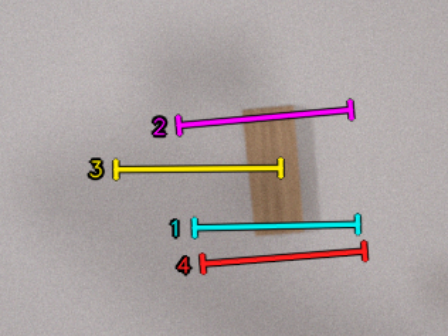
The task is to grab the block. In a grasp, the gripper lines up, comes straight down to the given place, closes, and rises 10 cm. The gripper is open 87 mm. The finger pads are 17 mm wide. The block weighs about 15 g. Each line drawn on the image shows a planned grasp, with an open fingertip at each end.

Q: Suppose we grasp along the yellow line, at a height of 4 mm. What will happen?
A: A finger hits the block on the way in.
